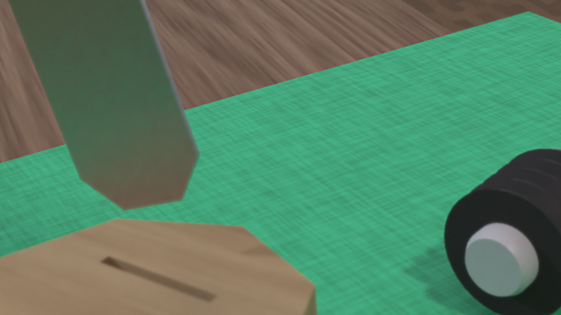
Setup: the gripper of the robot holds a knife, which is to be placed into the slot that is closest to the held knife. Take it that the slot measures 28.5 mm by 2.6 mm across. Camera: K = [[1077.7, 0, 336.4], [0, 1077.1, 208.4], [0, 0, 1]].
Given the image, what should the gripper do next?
Swing the knife's back end 12° right and 12° to the near side, pivoting on its tip. Turn it 16° clockwise, as seen from its back end. Shift the knife 1.4 mm left and 7.5 mm to the near side. Then push it straight in.
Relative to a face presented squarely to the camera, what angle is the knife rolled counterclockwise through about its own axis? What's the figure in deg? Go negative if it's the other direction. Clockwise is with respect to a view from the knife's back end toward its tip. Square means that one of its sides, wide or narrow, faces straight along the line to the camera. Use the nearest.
-35
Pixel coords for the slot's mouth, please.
(157, 278)
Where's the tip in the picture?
(153, 205)
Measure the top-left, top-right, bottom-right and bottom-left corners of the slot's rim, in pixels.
(99, 262), (108, 256), (218, 295), (209, 302)
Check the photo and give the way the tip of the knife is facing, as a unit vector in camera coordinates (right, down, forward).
[0.29, 0.90, 0.32]
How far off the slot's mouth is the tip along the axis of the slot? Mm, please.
12.0 mm
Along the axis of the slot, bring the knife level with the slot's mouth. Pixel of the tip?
(161, 257)
